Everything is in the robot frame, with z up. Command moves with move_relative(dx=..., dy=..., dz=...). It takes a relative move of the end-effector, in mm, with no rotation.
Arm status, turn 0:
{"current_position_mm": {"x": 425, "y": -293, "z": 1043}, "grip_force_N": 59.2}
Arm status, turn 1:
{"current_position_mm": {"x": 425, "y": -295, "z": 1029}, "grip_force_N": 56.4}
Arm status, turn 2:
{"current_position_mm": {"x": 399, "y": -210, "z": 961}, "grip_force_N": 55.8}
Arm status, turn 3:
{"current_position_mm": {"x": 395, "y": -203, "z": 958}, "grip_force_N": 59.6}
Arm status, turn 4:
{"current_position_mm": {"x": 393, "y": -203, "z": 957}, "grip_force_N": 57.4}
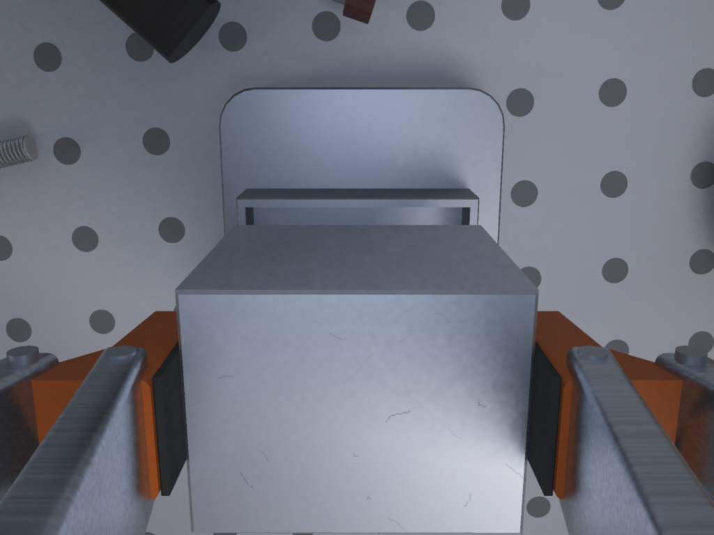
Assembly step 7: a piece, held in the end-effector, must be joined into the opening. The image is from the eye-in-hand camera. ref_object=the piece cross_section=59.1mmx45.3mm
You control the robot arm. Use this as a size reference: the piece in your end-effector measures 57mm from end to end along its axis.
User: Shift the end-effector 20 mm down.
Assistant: move_relative(dx=0, dy=0, dz=-20)
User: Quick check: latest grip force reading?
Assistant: 57.4 N
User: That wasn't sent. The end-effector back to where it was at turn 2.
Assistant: move_relative(dx=6, dy=-7, dz=4)
